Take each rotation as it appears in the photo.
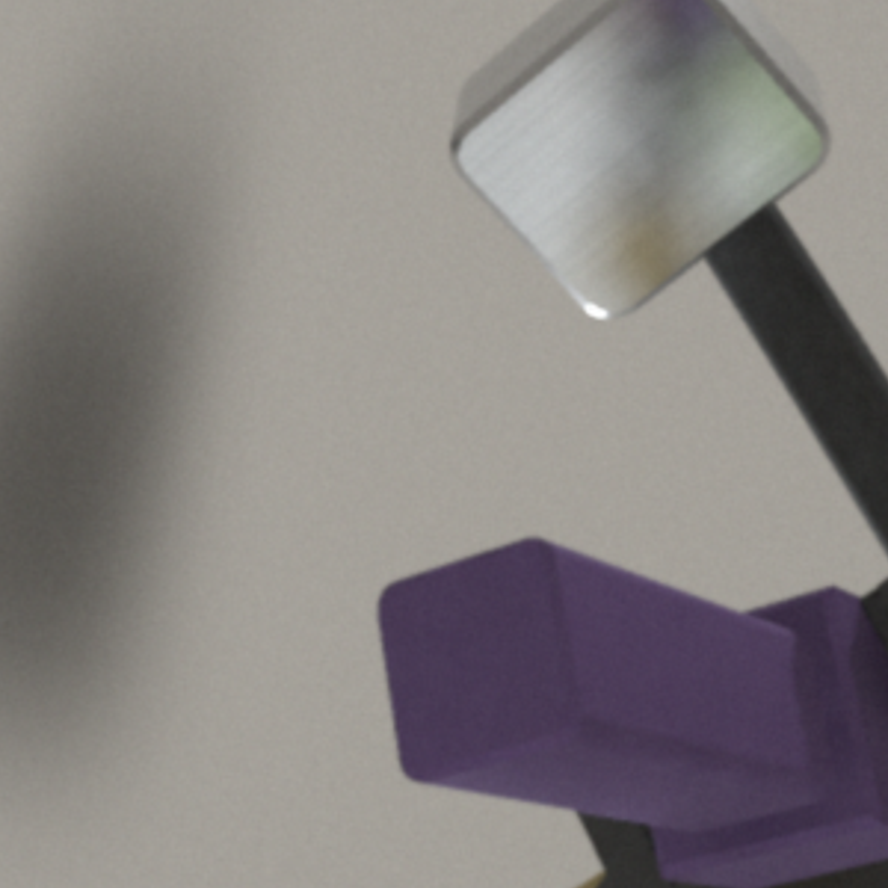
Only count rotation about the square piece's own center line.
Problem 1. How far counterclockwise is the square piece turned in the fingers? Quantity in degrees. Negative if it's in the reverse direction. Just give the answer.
-18
